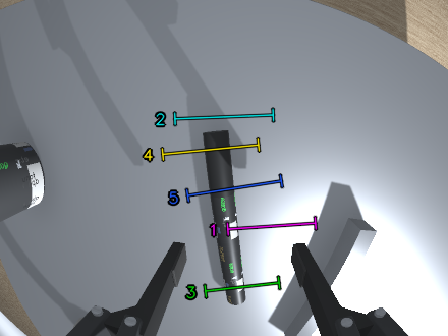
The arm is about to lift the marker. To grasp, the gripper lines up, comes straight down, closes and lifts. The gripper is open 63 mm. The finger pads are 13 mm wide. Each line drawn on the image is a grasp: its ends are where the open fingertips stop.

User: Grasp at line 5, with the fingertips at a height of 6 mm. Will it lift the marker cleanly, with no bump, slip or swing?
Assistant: Yes
